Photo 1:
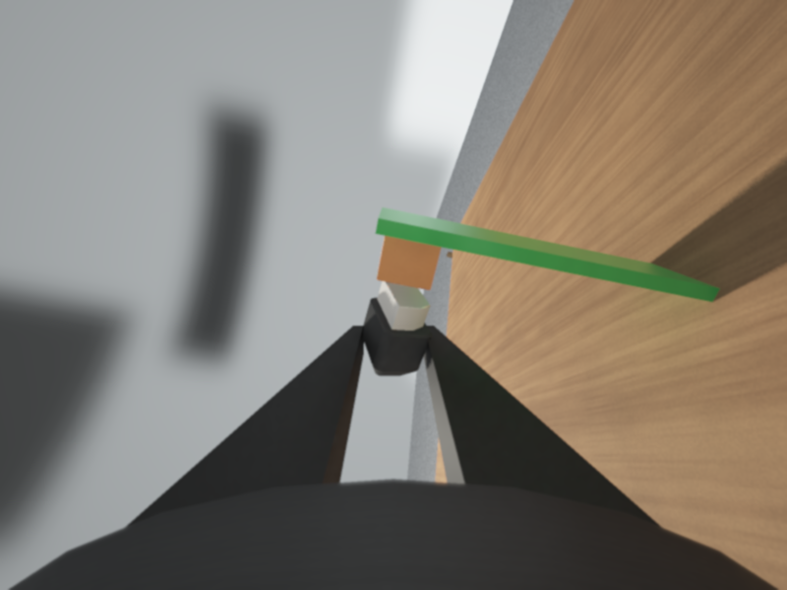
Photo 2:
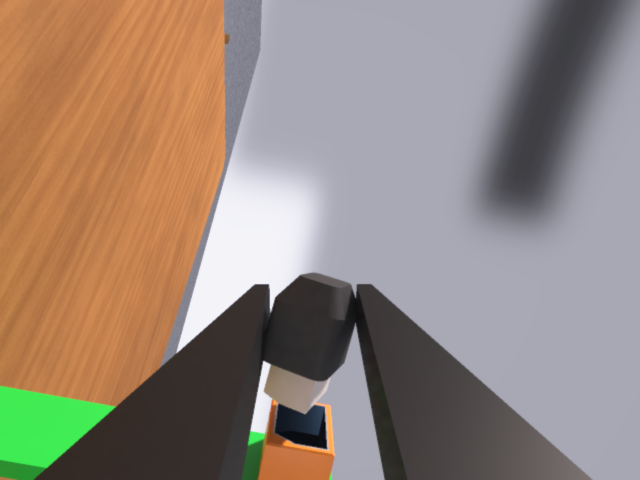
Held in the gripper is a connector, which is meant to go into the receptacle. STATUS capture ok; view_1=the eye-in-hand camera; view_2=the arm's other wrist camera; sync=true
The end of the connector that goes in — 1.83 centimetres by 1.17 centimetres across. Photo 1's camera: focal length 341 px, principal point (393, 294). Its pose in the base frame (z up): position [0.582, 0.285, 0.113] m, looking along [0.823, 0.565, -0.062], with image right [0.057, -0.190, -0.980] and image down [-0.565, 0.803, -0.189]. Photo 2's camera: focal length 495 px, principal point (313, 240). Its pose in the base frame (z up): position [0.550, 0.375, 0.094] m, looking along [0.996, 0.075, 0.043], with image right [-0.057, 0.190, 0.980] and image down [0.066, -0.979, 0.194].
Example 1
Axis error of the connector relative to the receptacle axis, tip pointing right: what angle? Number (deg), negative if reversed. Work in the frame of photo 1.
4.7
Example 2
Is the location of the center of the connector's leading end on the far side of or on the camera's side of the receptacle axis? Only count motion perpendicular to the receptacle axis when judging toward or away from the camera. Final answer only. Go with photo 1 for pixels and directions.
far side
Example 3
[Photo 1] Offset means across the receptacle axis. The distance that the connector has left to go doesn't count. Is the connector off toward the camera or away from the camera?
away from the camera
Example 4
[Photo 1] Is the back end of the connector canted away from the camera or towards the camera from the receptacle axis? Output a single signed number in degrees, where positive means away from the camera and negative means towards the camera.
5.8
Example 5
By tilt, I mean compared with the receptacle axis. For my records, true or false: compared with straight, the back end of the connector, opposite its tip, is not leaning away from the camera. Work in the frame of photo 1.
False
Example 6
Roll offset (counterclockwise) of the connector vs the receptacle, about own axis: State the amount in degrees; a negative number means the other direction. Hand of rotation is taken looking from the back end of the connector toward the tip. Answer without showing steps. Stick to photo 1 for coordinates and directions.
-19.0
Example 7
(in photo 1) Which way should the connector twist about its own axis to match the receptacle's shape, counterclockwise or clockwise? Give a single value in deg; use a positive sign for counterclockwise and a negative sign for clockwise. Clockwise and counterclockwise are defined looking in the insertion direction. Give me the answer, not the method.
19.0
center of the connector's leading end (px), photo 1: (407, 293)
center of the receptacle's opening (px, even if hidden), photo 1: (402, 274)
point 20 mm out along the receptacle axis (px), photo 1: (390, 331)
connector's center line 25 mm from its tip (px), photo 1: (387, 353)
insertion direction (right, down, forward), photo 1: [0.20, -0.92, -0.34]
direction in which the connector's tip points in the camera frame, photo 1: [0.27, -0.86, -0.43]
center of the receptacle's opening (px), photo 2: (301, 422)
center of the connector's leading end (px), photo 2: (294, 393)
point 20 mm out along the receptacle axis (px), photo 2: (317, 345)
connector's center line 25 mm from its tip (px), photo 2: (321, 295)
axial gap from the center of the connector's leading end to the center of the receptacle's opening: 0.006 m
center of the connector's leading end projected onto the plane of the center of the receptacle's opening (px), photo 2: (289, 416)
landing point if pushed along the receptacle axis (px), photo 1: (411, 274)
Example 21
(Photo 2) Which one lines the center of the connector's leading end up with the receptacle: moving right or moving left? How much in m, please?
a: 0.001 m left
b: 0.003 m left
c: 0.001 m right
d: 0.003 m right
d
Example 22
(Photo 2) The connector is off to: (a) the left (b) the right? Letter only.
a
